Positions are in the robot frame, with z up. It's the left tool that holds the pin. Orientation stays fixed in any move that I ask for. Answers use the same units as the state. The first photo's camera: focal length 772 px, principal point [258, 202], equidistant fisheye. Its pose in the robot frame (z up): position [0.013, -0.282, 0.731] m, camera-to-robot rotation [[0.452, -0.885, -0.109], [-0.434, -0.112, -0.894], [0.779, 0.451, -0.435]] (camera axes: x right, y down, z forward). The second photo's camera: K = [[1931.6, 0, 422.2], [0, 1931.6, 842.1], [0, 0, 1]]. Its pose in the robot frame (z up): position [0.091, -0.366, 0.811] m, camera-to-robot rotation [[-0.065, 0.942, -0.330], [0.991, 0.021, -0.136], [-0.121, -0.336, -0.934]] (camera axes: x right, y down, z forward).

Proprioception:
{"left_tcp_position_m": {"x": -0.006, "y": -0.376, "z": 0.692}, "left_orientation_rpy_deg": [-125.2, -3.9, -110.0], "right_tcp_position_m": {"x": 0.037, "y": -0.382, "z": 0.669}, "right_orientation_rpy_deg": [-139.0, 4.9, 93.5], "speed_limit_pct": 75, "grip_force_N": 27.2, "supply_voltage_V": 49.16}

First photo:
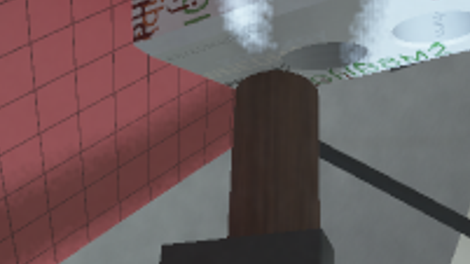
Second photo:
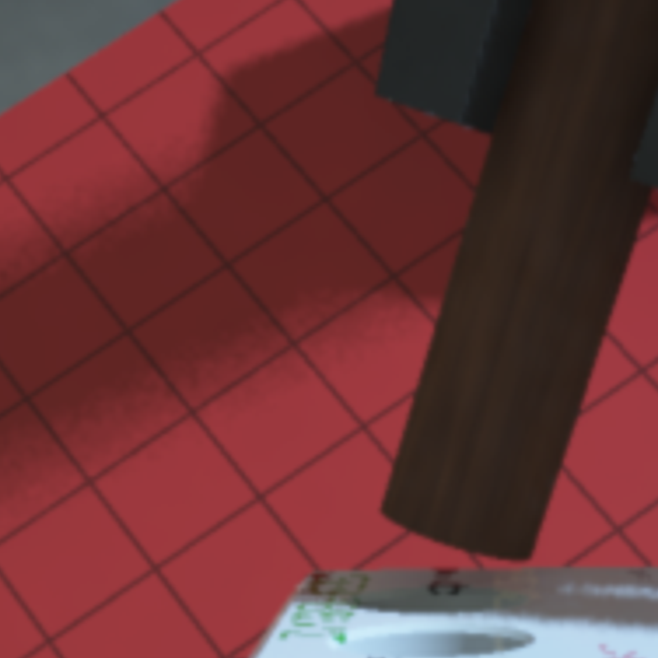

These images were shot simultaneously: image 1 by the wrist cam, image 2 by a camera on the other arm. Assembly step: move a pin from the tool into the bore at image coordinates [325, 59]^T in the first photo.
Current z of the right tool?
0.669 m
